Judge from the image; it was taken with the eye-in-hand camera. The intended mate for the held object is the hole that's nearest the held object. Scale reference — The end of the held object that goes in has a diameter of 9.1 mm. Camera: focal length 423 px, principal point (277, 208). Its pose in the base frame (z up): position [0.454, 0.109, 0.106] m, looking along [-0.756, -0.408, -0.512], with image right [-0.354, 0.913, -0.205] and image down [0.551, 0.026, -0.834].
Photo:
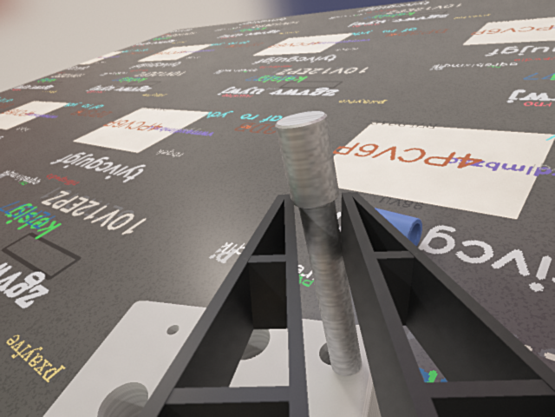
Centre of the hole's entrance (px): (334, 352)

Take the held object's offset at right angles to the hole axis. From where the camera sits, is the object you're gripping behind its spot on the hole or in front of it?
In front

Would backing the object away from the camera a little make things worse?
No

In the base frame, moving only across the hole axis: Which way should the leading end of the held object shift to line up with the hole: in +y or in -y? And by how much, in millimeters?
5.0 mm -y
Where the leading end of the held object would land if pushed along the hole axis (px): (346, 365)
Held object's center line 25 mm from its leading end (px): (333, 295)

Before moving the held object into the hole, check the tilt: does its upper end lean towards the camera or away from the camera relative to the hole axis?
Away

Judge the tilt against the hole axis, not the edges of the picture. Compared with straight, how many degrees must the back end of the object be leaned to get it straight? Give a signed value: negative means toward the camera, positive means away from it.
-7°

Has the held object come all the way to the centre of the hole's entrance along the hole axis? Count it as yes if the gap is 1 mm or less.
Yes
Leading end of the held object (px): (346, 364)
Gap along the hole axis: 0.7 mm

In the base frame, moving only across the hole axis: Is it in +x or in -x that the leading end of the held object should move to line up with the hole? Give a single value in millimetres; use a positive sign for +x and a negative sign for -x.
-3.8

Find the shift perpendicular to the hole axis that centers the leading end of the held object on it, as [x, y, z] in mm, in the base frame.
[-3.8, -5.0, 0.0]

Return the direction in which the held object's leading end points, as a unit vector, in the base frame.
[0.12, 0.05, -0.99]
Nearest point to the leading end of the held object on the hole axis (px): (333, 351)

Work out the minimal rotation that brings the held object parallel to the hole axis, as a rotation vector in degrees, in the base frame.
[-3, 7, 0]
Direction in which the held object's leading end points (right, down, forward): [0.21, 0.89, 0.40]
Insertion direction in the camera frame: [0.20, 0.83, 0.51]
